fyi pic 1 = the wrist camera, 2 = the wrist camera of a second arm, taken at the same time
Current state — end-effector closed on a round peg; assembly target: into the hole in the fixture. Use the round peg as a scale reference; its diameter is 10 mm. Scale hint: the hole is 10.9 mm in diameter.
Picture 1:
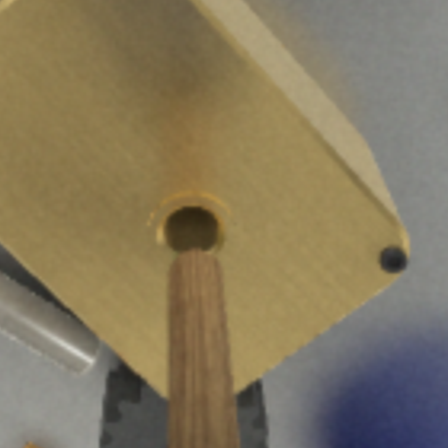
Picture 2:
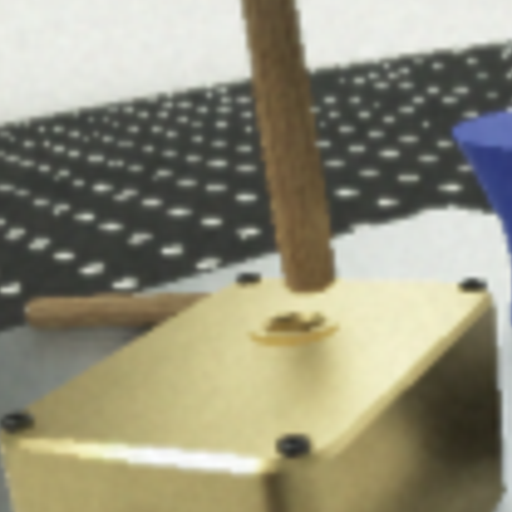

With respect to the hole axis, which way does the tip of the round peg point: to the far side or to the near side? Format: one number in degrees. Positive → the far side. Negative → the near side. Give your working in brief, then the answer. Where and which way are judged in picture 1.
Tip at x=195, y=270
30 mm back along its center line: x=199, y=361
If it were straight, that would be at x=200, y=368
The difference has a component of 6.5 px to the near side
At about 5.22 px/mm, that's 6.5 / 5.22 = 1.2 mm
Its rear end leans asin(1.2 / 30) = 2° that way, so its tip points to the far side
Final answer: 2

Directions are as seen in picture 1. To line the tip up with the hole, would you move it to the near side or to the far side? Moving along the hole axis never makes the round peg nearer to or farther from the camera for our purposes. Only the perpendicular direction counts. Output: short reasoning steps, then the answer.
Picture 1: tip at x=195, y=270, hole at x=191, y=234
Picture 2: tip at x=311, y=288, hole at x=293, y=322
Let g be the gap along the axis, d the offset away from picture 1's camera, and s the offset to the right in picture 1
s ≈ 0.3 mm
In picture 1 it looks 6.8 mm out along the axis: 0.49 g + 0.87 d = 6.8
In picture 2 it looks 5.9 mm out along the axis: 0.96 g + 0.12 d + 0.26 s = 5.9
Solving: g = 5.5 mm, d = 4.7 mm
Final answer: near side

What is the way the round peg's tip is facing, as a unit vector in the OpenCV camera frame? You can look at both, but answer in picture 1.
[-0.01, -0.31, 0.95]

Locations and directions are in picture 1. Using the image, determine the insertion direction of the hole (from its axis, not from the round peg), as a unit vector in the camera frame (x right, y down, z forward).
[-0.02, -0.34, 0.94]

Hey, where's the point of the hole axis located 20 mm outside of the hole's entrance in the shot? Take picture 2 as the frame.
x=281, y=218

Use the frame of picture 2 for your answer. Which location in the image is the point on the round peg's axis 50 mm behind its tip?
x=272, y=23

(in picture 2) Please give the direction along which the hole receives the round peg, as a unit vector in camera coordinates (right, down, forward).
[0.10, 0.92, 0.38]

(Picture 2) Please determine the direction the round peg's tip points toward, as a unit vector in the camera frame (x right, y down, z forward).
[0.14, 0.91, 0.39]

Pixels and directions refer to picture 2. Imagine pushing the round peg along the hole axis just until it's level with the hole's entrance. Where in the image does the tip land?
x=314, y=316

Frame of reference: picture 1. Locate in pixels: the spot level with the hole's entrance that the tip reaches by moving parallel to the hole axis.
x=194, y=255

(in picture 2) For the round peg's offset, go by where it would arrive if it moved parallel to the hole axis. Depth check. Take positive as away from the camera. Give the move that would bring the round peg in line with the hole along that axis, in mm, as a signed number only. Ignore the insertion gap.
-2.3

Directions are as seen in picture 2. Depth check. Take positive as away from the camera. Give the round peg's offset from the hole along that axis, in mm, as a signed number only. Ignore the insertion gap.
+2.3

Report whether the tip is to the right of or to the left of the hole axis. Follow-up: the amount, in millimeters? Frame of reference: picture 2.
right, 4.1 mm

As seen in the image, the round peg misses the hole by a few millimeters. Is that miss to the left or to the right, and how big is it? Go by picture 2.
To the right, 4.1 mm
